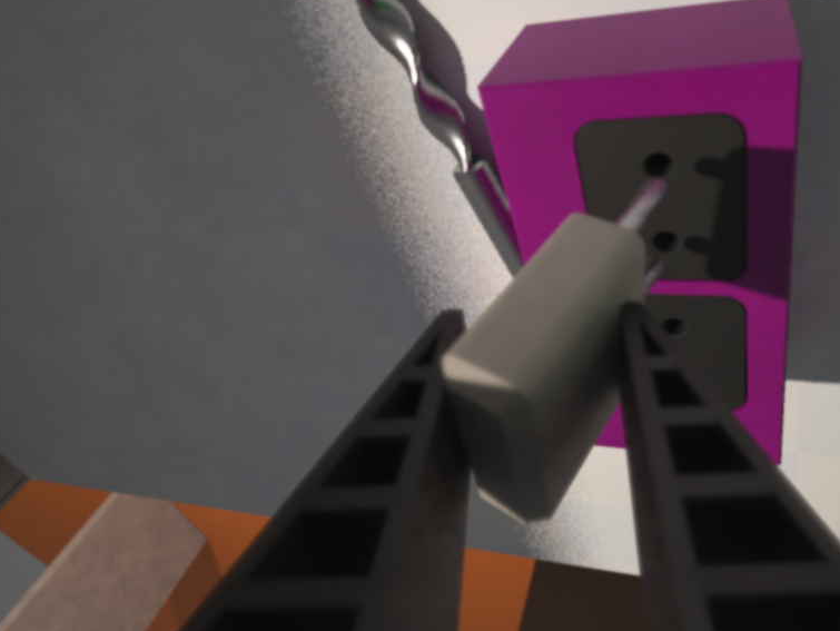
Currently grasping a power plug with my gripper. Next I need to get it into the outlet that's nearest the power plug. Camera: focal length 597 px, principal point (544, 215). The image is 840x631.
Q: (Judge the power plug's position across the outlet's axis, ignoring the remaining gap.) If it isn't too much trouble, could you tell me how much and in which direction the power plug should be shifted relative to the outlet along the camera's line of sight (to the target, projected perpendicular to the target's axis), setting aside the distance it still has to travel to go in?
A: 1.2 mm away from the camera
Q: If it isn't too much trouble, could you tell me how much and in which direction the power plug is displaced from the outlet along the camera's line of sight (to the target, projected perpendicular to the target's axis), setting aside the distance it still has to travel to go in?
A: 1.2 mm toward the camera
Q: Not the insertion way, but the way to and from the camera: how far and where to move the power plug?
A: 1.2 mm farther from the camera
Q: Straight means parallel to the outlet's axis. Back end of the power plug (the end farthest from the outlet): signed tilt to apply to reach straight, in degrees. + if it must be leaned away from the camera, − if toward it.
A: -5°
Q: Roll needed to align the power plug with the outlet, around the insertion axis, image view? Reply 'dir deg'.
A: ccw 7
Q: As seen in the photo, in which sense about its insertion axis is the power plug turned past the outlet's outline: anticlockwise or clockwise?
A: clockwise
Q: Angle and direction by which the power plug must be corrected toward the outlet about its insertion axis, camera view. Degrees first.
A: 7° counterclockwise
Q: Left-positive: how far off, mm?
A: 0.6 mm
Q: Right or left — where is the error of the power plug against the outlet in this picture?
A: Left
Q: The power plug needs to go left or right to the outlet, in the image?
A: Right
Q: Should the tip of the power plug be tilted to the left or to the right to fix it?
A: The tip should be tilted to the left.
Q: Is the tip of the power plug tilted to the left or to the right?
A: The tip is tilted to the right.
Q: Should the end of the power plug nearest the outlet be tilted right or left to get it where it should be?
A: left
